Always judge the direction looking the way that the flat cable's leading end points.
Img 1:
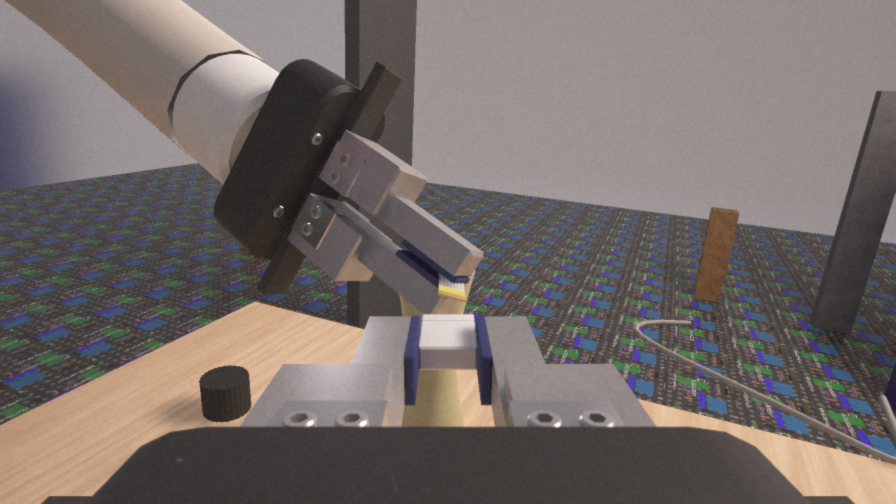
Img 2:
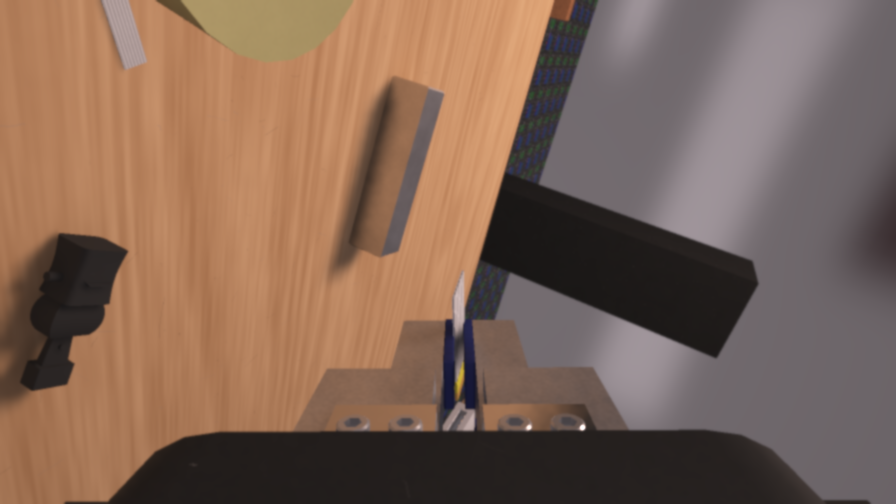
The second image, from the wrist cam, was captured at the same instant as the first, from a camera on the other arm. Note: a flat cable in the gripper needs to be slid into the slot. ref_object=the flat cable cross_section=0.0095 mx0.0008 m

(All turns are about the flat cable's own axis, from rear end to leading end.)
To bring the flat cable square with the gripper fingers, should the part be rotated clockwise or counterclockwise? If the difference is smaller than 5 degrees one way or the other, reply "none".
counterclockwise
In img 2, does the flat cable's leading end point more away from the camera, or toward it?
away
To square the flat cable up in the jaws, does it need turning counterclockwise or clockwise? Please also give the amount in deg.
15 degrees counterclockwise
